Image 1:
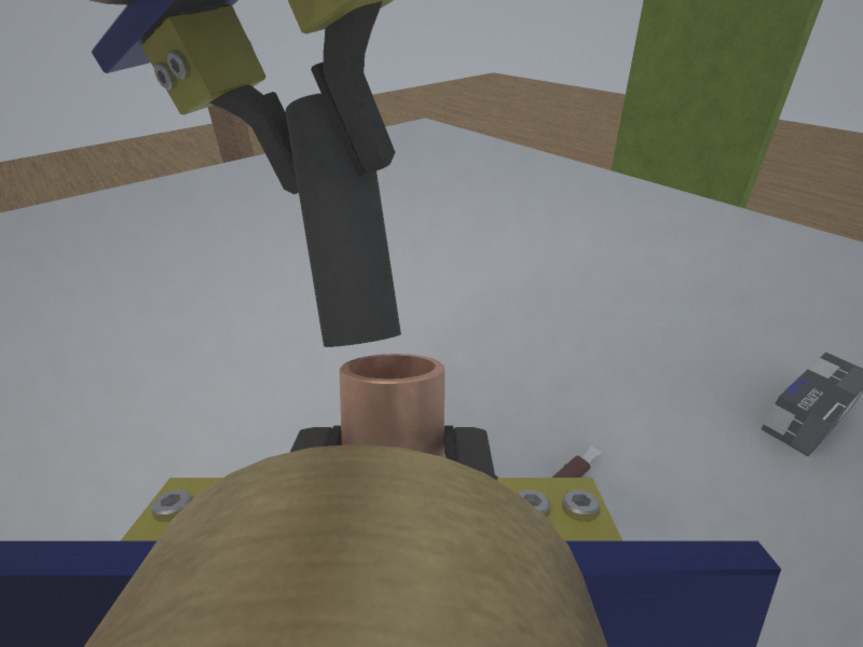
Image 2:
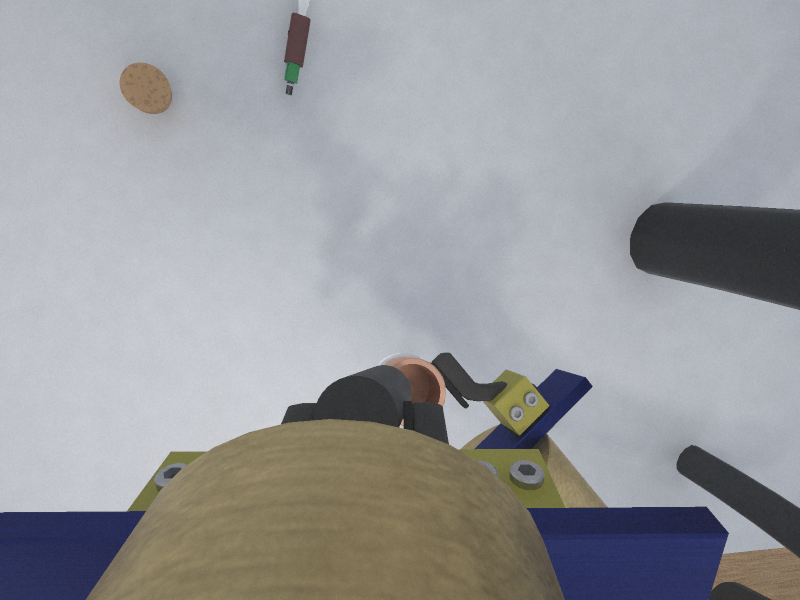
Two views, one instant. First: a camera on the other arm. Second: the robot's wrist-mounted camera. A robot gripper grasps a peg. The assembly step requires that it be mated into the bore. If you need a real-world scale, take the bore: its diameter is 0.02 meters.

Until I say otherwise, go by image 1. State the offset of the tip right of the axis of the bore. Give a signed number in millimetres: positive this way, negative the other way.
-6.8
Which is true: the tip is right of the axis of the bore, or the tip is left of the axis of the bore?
Left
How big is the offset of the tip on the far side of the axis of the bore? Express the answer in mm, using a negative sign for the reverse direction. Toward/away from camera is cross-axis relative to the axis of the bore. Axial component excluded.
8.0
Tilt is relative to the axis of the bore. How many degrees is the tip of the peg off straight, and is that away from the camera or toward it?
7°, toward the camera
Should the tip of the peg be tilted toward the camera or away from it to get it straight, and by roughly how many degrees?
Away from the camera, 7°
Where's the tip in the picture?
(362, 339)
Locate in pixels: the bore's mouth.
(392, 366)
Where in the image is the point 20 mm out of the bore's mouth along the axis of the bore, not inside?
(391, 279)
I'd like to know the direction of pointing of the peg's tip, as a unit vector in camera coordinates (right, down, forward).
[0.14, 0.99, 0.07]
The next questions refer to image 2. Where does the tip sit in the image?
(383, 393)
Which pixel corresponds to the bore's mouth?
(412, 392)
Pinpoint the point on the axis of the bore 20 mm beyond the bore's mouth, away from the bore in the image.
(421, 397)
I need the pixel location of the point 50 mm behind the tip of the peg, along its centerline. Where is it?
(359, 415)
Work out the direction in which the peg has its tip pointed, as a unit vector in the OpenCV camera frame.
[0.08, 0.10, 0.99]
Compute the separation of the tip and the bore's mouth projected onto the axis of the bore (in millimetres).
4.6 mm
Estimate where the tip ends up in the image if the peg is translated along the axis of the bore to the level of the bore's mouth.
(382, 391)
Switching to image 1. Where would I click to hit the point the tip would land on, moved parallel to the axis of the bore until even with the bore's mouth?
(363, 358)
